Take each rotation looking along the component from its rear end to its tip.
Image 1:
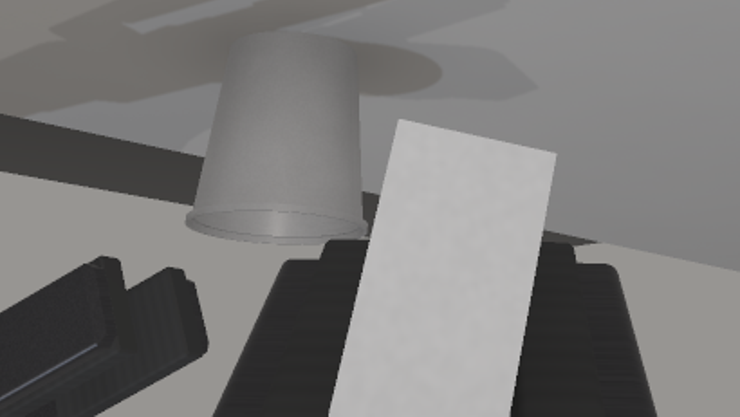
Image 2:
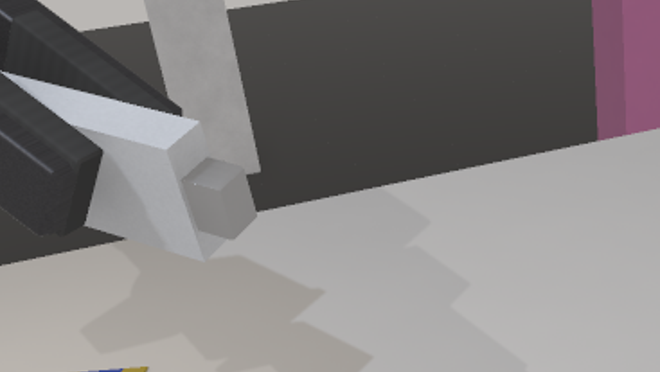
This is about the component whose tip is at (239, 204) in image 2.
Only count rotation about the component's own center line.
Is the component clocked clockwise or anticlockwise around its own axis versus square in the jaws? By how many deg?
Clockwise, 12°
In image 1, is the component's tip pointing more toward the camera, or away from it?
Away
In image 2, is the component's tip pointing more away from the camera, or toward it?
Toward
